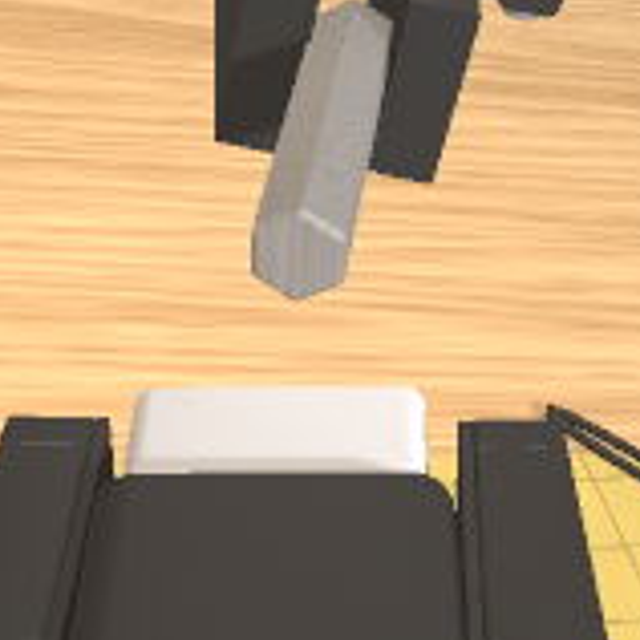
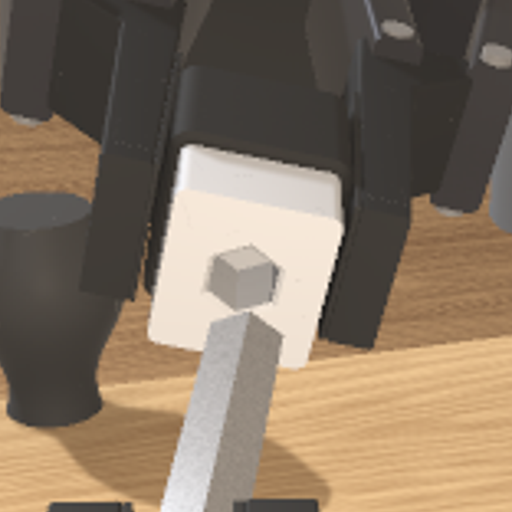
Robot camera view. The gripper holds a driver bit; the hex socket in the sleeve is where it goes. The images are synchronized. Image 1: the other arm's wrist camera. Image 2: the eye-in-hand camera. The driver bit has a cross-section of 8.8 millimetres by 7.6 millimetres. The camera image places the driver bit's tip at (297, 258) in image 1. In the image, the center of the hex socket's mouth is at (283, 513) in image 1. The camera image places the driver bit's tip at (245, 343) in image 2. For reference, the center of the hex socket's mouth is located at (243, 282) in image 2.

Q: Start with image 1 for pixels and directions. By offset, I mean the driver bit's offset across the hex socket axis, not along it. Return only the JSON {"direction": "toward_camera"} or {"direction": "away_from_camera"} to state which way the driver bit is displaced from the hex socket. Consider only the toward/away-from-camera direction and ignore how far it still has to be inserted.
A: {"direction": "toward_camera"}
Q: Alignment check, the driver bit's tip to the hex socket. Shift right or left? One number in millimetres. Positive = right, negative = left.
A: -0.3
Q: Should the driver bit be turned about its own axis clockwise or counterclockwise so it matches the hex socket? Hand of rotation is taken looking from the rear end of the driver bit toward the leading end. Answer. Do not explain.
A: clockwise
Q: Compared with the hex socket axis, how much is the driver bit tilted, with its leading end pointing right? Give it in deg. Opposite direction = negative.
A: -6
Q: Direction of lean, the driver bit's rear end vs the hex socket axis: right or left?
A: right
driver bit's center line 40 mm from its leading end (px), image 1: (347, 61)
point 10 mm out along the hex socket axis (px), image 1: (286, 435)
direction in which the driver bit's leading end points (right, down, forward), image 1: [-0.09, 0.55, -0.83]
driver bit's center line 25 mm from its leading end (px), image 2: (212, 485)
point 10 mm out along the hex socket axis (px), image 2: (241, 327)
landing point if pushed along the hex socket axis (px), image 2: (249, 229)
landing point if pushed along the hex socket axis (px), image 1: (290, 429)
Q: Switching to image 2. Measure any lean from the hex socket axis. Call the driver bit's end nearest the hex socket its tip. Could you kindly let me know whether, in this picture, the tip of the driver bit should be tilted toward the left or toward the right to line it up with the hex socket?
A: The tip should be tilted toward the left.
